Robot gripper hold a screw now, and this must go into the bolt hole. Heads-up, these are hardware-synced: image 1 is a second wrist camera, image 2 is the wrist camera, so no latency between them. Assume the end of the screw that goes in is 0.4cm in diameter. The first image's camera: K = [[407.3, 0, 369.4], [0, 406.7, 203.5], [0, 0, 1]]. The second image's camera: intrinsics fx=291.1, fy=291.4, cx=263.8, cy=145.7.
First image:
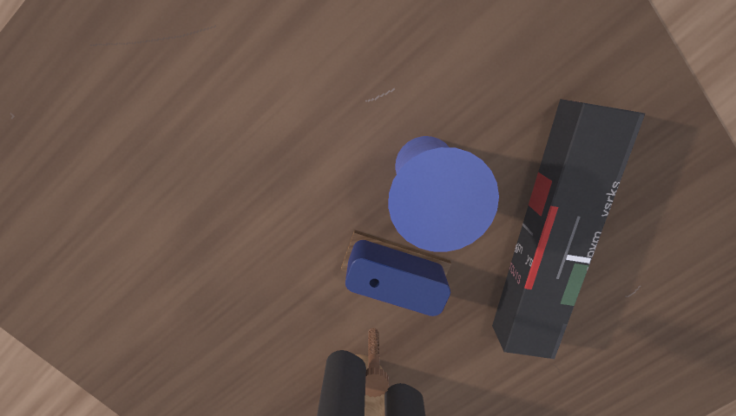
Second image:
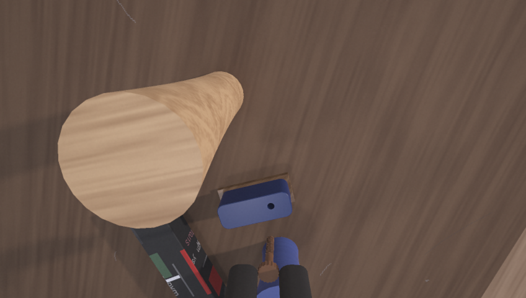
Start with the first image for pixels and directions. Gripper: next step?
It's lined up and straight, so slide it straight in.
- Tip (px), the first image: [373, 332]
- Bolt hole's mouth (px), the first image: [374, 283]
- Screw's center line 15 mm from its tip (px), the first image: [373, 360]
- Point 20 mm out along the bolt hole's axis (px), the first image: [374, 307]
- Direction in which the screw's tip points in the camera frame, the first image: [0.00, -0.35, 0.94]
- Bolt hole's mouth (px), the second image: [270, 206]
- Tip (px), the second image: [270, 238]
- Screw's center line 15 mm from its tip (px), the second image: [269, 257]
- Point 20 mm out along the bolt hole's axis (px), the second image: [270, 223]
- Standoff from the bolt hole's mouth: 36.0 mm
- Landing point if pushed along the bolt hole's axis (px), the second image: [270, 205]
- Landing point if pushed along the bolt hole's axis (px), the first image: [373, 283]

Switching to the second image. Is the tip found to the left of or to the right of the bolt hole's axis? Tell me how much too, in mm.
0.0 mm

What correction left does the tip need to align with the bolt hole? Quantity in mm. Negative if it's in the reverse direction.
0.0
